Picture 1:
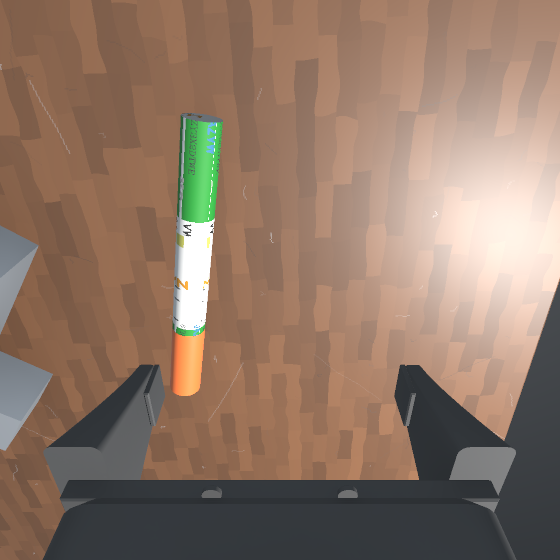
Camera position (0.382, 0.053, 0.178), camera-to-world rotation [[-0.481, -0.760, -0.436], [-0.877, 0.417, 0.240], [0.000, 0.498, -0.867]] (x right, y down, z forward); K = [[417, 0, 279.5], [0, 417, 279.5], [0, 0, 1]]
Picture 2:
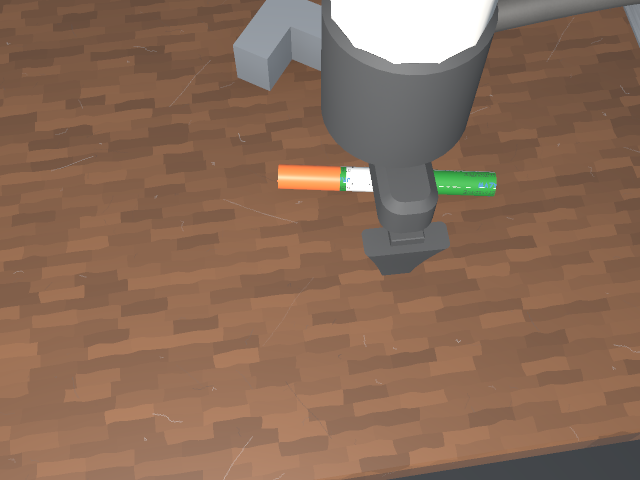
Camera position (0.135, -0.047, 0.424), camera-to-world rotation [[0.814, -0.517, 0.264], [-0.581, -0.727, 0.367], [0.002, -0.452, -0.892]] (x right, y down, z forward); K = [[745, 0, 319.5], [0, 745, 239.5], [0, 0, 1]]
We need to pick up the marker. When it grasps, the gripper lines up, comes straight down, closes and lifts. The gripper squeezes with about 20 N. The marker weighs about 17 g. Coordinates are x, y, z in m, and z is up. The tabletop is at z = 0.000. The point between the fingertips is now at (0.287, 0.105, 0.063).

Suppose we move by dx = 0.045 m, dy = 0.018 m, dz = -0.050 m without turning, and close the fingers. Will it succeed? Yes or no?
No
